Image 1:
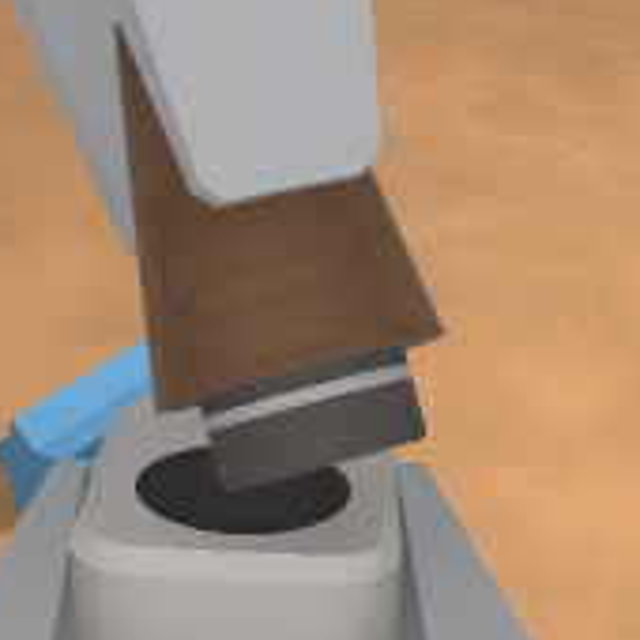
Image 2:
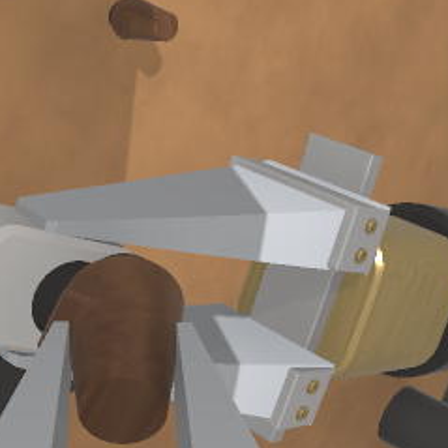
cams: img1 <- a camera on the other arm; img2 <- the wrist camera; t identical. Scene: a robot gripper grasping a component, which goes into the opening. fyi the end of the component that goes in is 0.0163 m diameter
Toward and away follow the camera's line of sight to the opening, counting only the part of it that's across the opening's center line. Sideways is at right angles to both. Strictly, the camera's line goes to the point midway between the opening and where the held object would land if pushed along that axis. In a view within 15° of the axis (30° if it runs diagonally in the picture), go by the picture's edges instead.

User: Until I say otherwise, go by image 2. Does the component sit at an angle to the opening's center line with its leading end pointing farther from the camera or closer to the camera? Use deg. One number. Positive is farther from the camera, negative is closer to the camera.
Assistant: 14

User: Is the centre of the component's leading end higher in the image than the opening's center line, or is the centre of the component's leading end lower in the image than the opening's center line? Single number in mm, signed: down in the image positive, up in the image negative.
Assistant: -8.9

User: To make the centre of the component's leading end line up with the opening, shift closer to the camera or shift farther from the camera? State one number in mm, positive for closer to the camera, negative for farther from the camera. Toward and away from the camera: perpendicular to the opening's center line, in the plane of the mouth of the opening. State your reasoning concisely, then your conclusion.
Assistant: Image 2: leading end at x=123, y=286, opening at x=72, y=301
Image 1: leading end at x=326, y=465, opening at x=243, y=487
Let g be the gap along the axis, d the offset away from image 2's camera, and s the offset downward in image 2
s ≈ -8.9 mm
In image 2 it looks 5.4 mm out along the axis: 0.58 g + 0.82 d + 0.04 s = 5.4
In image 1 it looks 1.8 mm out along the axis: 0.91 g - 0.37 d + 0.2 s = 1.8
Solving: g = 5.3 mm, d = 3.3 mm
Answer: 3.3

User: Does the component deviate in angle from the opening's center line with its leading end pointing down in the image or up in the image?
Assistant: Up

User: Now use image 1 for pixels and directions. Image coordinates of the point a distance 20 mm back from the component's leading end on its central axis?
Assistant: x=257, y=216

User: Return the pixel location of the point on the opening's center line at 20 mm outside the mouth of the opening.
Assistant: x=249, y=252

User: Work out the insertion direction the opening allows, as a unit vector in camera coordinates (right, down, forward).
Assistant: [-0.04, 0.98, 0.18]

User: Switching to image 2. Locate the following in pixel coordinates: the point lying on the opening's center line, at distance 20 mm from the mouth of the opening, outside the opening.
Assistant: x=119, y=344

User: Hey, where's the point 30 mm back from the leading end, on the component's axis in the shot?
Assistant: x=122, y=383

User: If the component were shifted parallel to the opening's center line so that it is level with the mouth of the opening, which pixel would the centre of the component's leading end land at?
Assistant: x=111, y=276

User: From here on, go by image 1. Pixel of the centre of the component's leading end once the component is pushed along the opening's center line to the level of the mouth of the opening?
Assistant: x=323, y=527
